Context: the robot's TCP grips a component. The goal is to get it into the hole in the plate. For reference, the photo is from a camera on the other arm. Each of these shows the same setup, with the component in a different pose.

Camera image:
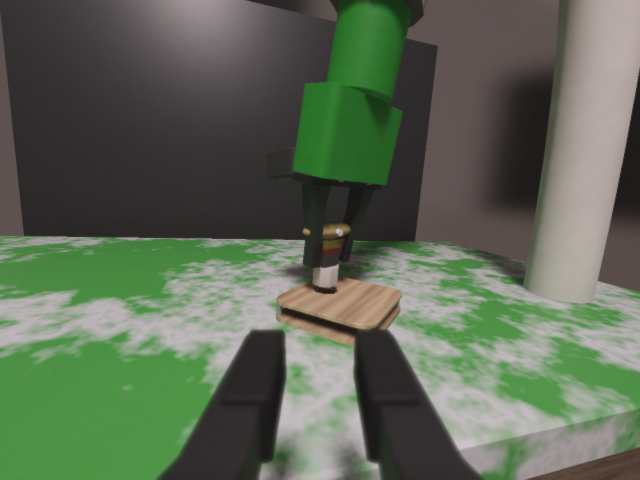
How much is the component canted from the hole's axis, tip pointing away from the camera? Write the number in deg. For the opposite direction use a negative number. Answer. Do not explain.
2
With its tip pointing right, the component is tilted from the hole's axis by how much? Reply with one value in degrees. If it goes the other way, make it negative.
0
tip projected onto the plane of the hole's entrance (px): (324,290)

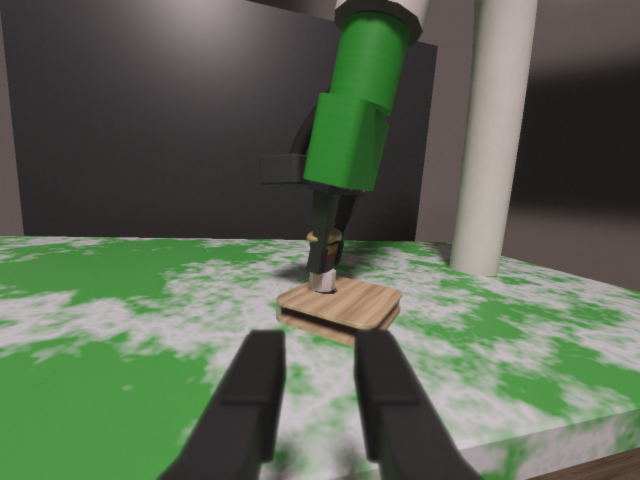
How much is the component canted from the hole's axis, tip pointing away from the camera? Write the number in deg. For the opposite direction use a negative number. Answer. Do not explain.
0
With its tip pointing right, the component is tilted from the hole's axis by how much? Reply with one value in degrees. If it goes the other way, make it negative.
0
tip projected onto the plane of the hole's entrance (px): (321,288)

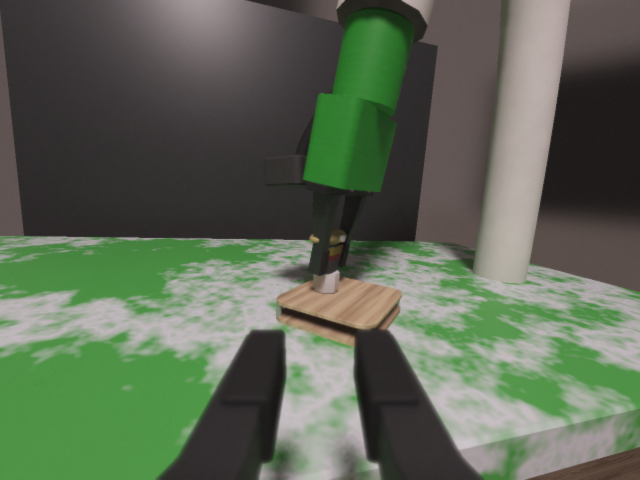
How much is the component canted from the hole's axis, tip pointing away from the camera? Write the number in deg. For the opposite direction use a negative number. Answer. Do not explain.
0
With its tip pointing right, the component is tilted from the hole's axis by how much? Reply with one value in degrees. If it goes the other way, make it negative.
0
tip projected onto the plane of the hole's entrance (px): (325,289)

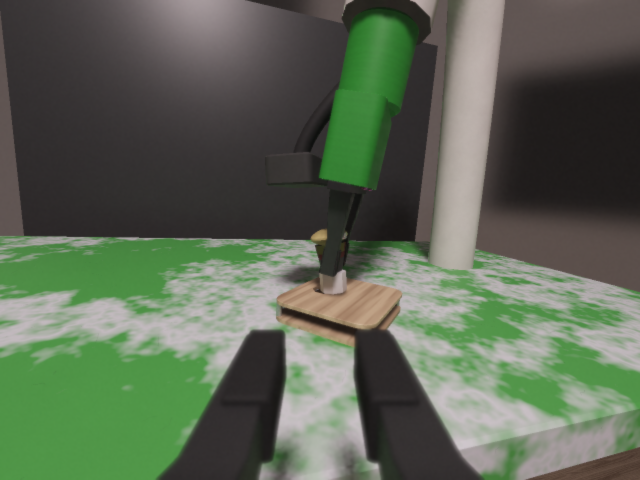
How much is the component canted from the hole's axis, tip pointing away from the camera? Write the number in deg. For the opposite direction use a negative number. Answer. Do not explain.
-4
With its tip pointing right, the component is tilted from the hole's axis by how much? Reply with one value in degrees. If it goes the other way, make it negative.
8
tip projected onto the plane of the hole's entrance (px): (333,292)

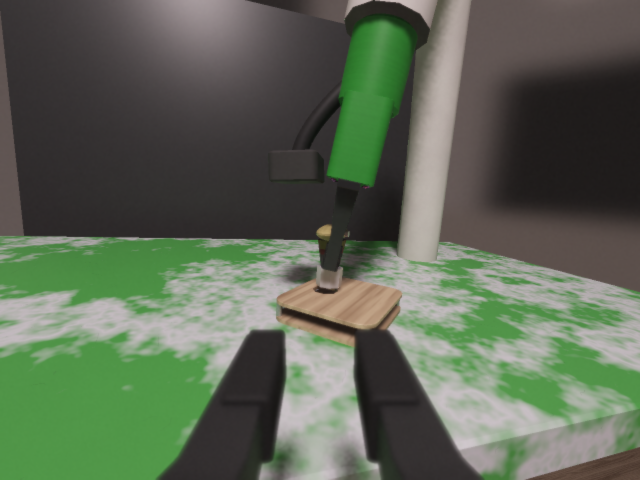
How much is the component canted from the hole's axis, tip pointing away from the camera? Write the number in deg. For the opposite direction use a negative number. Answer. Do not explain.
-2
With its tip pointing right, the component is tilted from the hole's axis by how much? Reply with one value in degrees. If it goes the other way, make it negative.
-1
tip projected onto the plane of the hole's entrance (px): (328,289)

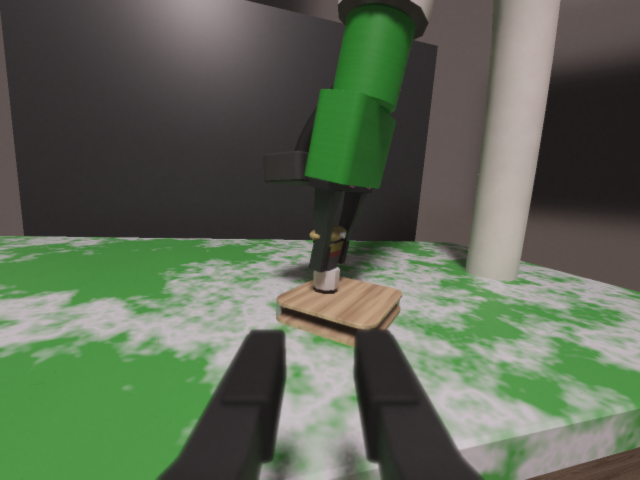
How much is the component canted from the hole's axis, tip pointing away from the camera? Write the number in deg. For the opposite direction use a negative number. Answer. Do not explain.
0
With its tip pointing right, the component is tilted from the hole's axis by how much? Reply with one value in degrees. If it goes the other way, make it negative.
0
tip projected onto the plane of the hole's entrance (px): (325,289)

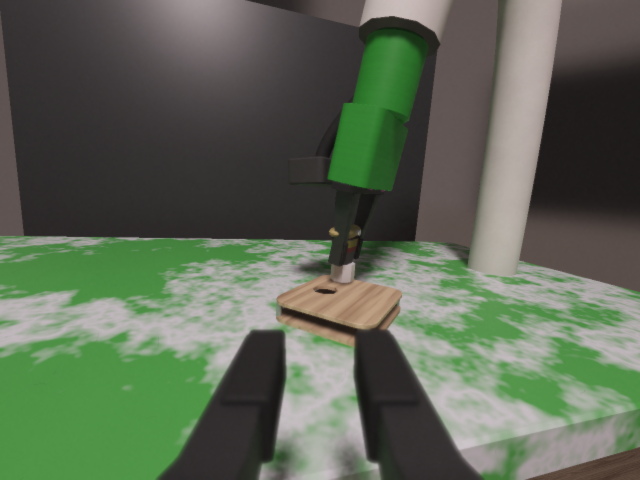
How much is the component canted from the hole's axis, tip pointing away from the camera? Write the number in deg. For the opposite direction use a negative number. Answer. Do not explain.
0
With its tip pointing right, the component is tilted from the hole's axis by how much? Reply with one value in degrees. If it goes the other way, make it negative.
0
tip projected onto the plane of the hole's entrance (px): (341,282)
